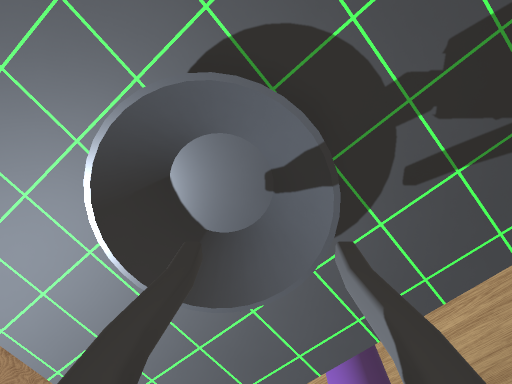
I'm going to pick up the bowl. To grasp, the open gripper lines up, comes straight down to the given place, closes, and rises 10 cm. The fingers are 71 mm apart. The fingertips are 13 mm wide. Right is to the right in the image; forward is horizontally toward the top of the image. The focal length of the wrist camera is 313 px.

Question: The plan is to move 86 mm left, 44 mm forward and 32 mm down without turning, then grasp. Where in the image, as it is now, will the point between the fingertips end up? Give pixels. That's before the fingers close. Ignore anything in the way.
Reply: (124, 157)

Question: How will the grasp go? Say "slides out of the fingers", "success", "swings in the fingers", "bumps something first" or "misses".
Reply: swings in the fingers
